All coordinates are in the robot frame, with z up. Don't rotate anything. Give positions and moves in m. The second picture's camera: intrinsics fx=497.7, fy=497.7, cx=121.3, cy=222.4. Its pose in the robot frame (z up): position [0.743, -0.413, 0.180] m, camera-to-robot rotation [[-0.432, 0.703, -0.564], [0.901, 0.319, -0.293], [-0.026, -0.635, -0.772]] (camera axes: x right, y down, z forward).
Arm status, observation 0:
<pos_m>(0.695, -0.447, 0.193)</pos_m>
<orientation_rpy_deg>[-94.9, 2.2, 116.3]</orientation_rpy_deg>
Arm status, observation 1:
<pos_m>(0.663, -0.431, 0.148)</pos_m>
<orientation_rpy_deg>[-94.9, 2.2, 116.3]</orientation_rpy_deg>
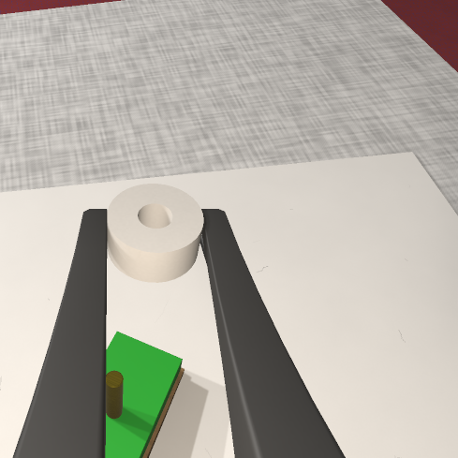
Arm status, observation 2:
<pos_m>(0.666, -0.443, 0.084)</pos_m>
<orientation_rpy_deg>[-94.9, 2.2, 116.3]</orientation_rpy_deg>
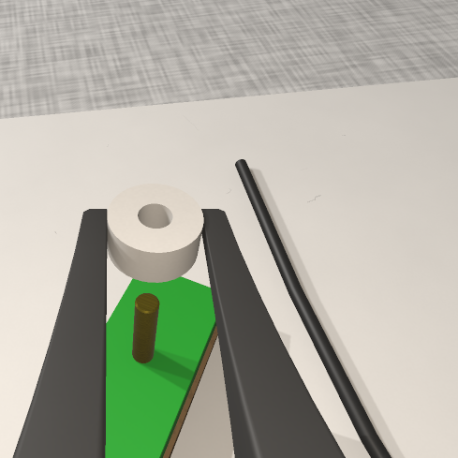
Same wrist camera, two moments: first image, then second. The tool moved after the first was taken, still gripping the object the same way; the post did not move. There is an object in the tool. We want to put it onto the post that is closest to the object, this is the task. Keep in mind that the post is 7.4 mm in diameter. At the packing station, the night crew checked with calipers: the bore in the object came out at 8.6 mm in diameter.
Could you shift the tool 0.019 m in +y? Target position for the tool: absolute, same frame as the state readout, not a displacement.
(0.666, -0.424, 0.084)

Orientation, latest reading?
[-94.9, 2.2, 116.3]

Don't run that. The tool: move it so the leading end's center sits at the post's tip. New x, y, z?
(0.668, -0.443, 0.059)

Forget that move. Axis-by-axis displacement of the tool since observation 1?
(0.003, -0.012, -0.064)
